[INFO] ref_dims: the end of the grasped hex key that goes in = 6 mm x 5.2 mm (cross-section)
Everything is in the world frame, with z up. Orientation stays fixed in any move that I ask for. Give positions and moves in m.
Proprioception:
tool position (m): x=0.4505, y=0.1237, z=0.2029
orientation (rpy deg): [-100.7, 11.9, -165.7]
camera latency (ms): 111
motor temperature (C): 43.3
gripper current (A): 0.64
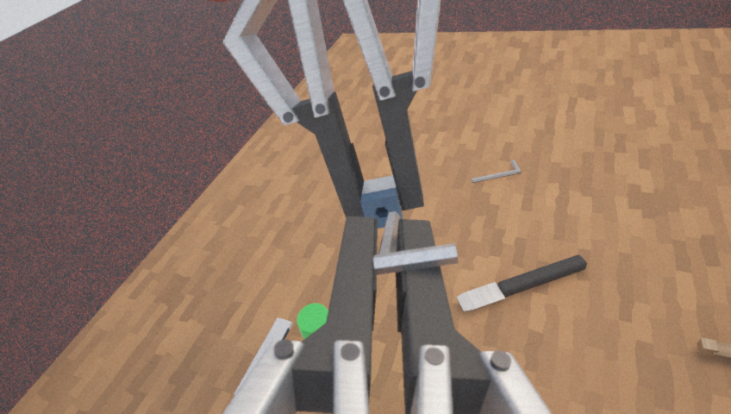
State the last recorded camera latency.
111 ms
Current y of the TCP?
0.1237 m
